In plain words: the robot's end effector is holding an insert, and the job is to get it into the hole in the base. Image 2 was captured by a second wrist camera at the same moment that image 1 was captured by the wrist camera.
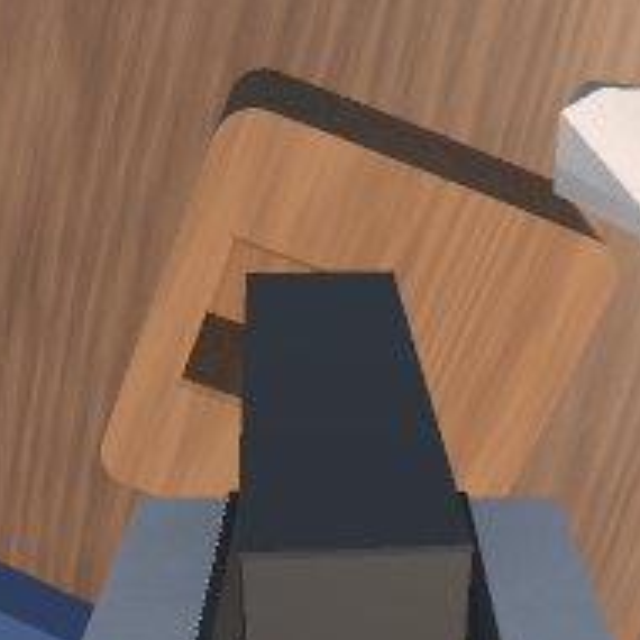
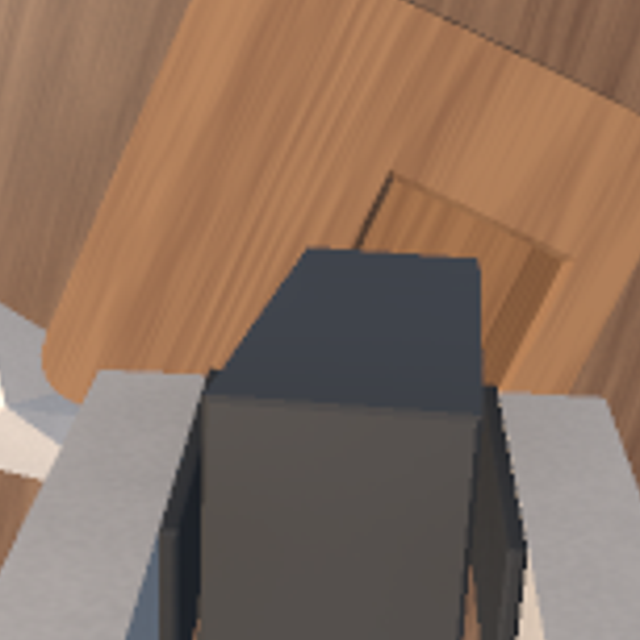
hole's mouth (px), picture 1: [279, 340]
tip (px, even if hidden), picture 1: [319, 337]
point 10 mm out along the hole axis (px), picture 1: [277, 368]
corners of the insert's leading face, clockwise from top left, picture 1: [249, 275], [389, 272], [386, 397], [253, 400]
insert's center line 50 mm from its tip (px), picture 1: [343, 541]
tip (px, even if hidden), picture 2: [388, 335]
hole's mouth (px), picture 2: [438, 305]
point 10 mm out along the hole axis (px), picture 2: [439, 324]
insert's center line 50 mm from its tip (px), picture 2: [353, 467]
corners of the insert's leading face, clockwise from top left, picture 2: [311, 250], [475, 261], [463, 418], [303, 406]
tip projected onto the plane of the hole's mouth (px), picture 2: [389, 323]
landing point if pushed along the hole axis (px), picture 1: [319, 322]

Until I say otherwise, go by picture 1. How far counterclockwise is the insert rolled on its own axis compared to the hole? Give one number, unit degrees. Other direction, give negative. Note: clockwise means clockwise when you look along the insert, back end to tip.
+22

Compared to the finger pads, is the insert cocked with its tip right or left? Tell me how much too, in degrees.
left, 4°

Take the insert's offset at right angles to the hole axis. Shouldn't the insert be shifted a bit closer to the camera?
No

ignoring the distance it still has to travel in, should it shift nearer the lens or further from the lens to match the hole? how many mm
further from the lens, 2.9 mm

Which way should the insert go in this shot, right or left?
It should go left.

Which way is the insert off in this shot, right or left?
It's off to the right.

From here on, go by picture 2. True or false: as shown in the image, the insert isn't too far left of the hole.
False

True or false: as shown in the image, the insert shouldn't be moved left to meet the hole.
True
